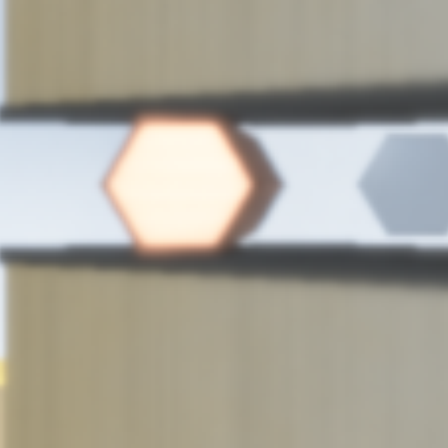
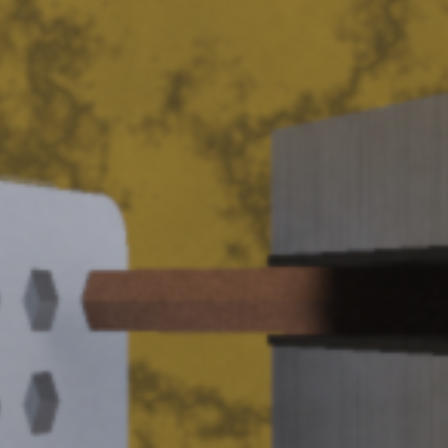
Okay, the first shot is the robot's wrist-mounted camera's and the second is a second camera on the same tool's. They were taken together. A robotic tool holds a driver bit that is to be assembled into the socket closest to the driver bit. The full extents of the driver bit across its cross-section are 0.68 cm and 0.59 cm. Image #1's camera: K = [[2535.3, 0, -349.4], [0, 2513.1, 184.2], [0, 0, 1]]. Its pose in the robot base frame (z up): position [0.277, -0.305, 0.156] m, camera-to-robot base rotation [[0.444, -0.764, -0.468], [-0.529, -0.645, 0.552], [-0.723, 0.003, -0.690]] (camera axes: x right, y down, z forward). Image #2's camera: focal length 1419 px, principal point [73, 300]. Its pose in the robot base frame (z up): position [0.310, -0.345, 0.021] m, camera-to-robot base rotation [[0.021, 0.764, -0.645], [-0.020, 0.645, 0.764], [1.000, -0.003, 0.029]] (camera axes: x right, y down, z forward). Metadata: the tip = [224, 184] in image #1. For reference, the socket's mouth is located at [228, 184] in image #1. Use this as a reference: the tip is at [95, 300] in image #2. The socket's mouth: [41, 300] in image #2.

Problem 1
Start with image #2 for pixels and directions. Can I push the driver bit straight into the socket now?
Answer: Yes. It's lined up and straight, so slide it straight in.
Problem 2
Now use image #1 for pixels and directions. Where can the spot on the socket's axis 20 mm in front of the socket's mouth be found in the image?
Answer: [213, 186]
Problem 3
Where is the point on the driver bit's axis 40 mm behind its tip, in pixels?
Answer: [184, 184]
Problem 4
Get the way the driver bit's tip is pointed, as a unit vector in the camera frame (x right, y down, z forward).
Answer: [0.26, 0.00, 0.97]
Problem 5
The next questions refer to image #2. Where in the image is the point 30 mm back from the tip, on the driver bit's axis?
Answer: [399, 300]
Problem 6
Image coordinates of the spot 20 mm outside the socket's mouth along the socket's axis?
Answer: [227, 299]
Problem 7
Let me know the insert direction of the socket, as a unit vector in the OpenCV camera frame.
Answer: [-0.87, 0.00, 0.49]
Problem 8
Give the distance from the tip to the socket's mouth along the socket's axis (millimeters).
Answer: 6.1 mm
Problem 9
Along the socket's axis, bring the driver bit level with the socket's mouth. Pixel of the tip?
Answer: [41, 300]
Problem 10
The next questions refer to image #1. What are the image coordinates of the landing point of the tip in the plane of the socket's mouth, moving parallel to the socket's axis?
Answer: [228, 184]
